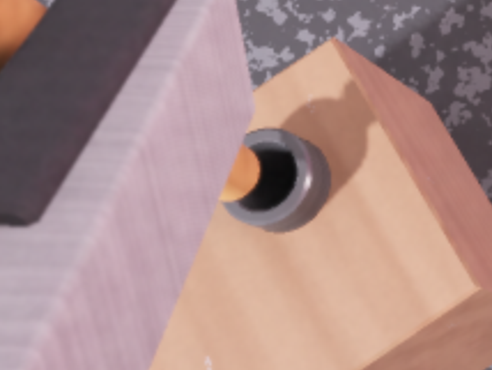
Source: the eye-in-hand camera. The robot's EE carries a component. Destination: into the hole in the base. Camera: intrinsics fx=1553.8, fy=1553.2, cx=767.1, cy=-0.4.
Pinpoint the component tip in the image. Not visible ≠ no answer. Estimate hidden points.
(229, 172)
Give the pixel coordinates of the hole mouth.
(262, 175)
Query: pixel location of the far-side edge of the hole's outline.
(233, 163)
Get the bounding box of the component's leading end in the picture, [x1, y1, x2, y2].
[200, 143, 259, 201]
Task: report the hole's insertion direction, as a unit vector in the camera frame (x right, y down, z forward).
[0.13, 0.29, 0.95]
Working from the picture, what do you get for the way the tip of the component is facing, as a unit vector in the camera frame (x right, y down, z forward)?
[-0.01, 0.30, 0.95]
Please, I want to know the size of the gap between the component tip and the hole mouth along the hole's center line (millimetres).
6.2
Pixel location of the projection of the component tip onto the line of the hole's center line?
(236, 164)
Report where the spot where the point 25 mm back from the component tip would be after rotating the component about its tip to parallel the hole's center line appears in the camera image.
(103, 120)
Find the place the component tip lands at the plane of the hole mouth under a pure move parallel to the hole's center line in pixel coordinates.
(255, 182)
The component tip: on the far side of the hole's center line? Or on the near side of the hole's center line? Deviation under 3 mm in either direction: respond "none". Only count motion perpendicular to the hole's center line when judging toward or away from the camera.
none
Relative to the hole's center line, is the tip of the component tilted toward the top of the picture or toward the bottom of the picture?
Down
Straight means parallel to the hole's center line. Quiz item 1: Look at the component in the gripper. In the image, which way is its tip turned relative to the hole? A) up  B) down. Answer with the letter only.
B
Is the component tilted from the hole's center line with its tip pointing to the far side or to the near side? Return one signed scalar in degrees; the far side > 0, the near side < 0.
7
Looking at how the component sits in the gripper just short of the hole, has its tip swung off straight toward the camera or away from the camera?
Its tip has swung 7° away from the camera.
